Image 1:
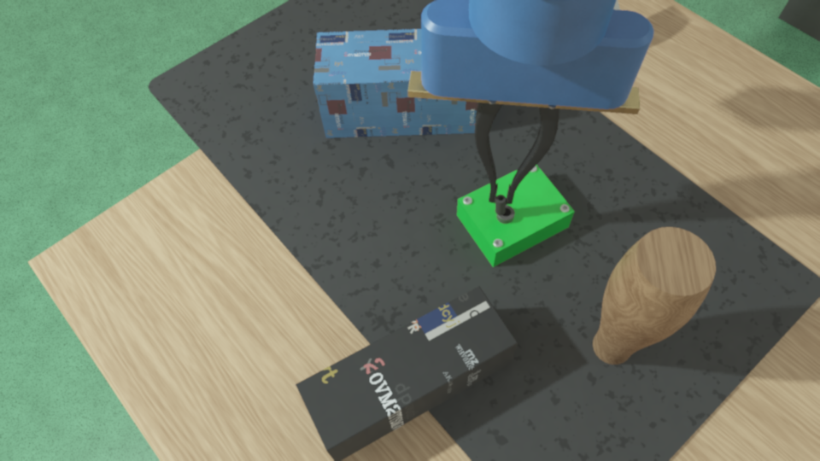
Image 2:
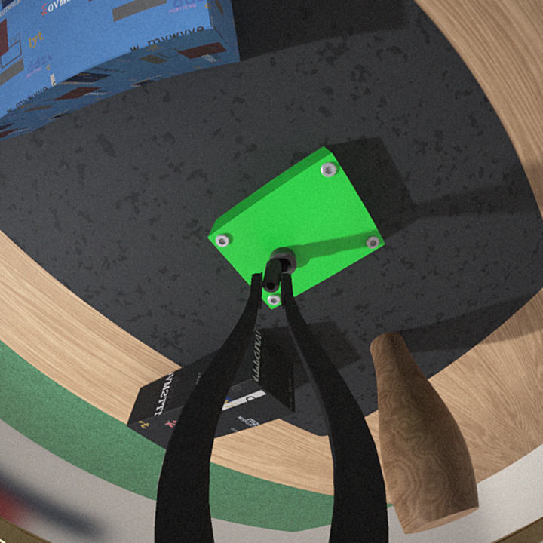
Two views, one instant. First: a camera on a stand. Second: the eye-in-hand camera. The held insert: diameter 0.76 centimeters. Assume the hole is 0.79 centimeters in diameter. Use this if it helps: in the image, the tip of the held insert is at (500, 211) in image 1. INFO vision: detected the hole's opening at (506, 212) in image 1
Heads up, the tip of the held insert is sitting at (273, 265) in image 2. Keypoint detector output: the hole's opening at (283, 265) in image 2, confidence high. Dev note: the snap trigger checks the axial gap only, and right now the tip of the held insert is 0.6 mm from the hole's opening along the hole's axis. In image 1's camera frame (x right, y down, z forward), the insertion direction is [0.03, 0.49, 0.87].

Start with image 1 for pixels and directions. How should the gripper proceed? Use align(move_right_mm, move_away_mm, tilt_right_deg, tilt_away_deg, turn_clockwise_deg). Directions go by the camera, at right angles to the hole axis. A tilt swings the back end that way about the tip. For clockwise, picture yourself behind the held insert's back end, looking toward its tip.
align(4.6, 0.4, 4, 0, 0)

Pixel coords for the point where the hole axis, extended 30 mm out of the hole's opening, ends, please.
(510, 190)

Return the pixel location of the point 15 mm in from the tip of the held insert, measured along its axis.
(500, 200)

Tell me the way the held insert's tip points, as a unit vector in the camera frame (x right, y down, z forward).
[0.10, 0.50, 0.86]

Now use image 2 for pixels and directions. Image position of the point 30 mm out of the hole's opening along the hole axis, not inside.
(284, 302)

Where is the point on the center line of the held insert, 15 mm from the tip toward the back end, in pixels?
(271, 282)

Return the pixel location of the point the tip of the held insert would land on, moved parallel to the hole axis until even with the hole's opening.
(273, 265)

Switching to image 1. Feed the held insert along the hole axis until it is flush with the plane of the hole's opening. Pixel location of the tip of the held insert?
(500, 211)

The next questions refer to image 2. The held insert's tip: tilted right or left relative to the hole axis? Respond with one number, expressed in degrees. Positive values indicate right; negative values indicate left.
4

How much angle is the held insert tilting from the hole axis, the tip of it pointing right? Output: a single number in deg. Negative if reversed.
4

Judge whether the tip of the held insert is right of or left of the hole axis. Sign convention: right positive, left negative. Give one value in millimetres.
-4.6

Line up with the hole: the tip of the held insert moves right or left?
right
